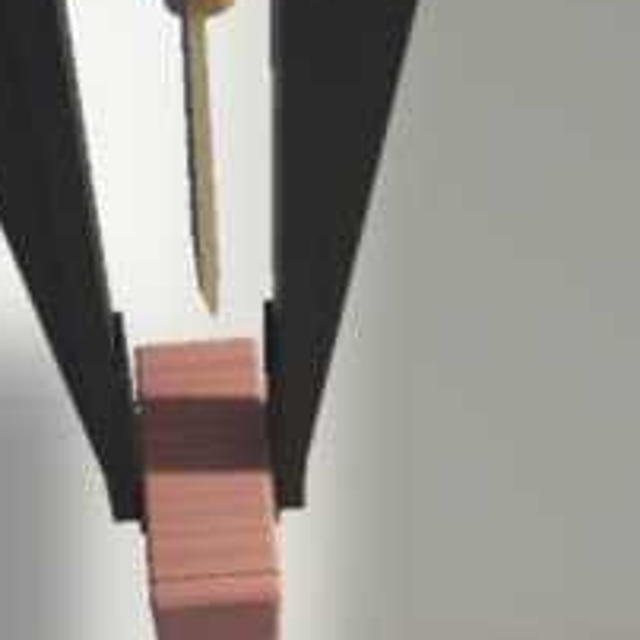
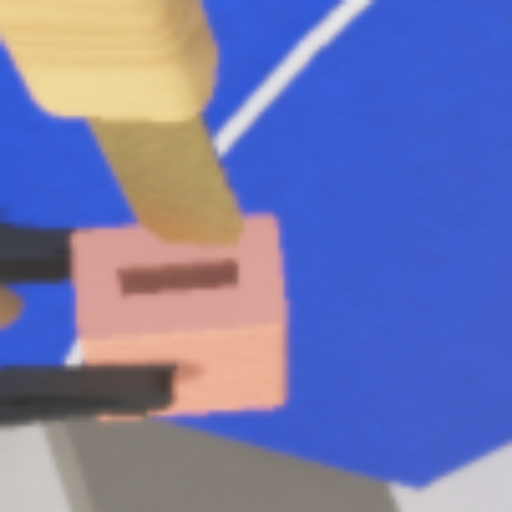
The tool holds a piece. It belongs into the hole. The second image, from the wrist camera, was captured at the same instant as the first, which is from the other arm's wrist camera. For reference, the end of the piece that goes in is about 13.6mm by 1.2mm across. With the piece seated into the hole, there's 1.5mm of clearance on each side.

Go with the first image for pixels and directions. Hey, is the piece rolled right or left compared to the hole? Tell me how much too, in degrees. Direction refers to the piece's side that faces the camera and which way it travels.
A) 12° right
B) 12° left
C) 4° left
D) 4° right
B
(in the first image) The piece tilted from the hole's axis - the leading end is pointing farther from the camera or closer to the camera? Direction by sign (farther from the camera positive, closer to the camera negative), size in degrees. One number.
7
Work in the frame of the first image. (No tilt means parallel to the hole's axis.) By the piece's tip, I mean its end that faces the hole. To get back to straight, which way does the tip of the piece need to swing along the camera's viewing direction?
Toward the camera
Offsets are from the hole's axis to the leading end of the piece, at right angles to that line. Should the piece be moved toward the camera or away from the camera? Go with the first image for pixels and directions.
toward the camera
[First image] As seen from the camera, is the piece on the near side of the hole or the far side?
far
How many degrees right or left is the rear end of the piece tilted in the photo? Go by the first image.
2° right.
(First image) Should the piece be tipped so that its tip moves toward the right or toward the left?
Its tip should move toward the right.
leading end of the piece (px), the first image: [208, 304]
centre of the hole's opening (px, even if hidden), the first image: [199, 397]
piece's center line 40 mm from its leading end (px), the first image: [195, 61]
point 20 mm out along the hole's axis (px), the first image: [190, 275]
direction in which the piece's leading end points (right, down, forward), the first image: [0.05, 0.98, -0.21]
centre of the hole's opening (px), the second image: [178, 277]
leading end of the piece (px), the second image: [200, 242]
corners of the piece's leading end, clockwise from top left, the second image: [165, 238], [236, 242], [235, 247], [164, 242]
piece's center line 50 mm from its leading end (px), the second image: [132, 88]
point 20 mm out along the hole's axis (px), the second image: [172, 220]
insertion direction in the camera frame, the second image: [0.09, 0.44, 0.89]
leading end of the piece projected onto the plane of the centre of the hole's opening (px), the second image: [204, 290]
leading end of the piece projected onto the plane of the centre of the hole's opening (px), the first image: [216, 409]
